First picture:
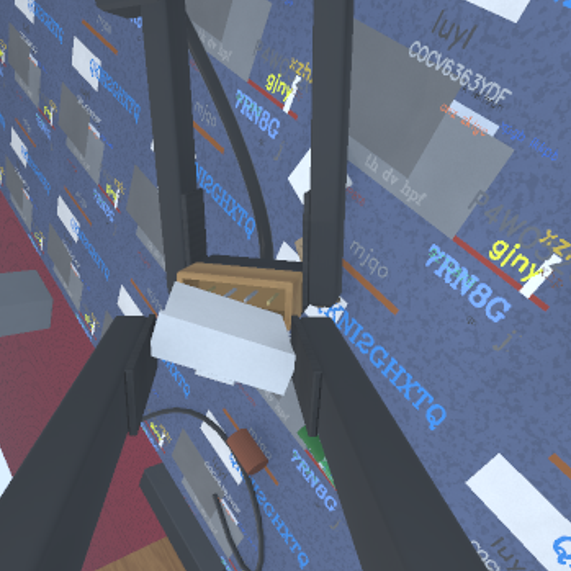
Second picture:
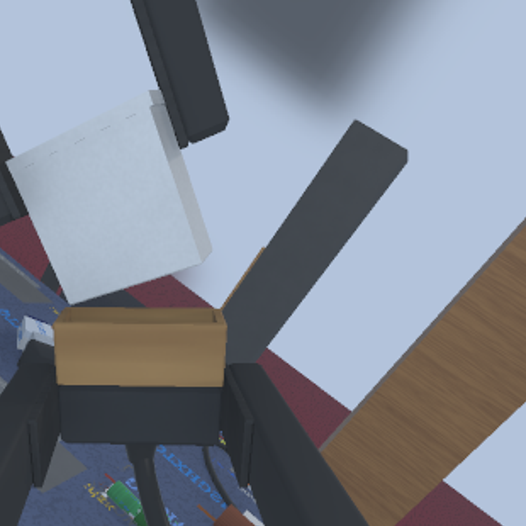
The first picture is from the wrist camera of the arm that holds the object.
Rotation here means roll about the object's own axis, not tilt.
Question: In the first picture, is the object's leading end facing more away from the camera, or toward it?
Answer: Away

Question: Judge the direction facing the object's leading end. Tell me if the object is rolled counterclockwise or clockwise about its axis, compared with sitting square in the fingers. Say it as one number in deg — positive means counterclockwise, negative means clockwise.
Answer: 18

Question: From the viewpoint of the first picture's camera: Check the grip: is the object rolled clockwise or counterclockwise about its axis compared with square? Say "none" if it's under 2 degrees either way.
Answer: Clockwise
